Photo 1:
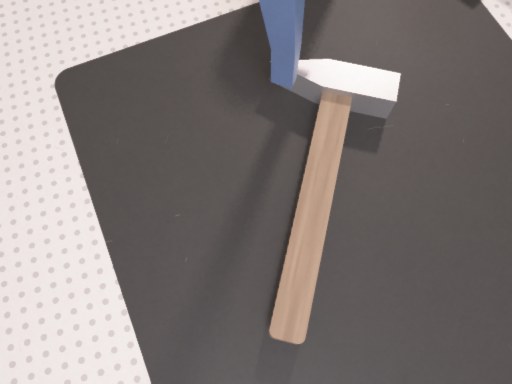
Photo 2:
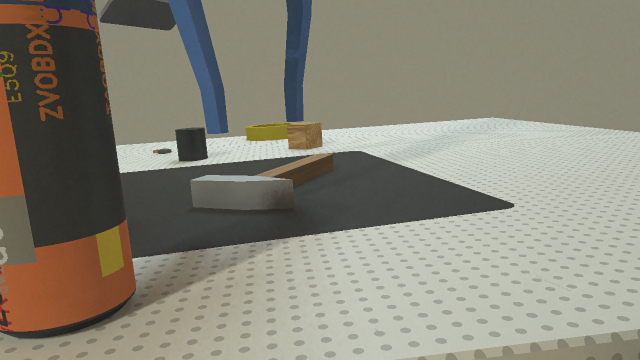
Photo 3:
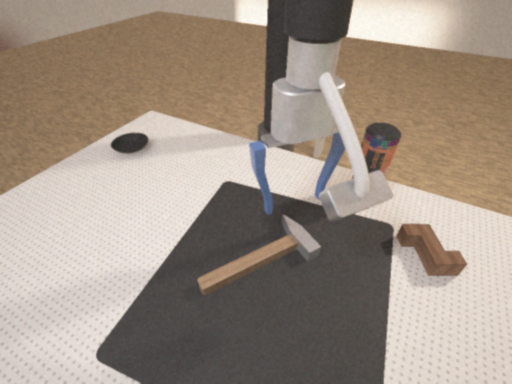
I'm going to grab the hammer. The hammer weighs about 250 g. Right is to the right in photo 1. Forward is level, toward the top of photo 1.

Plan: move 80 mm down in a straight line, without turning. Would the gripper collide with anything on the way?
Yes
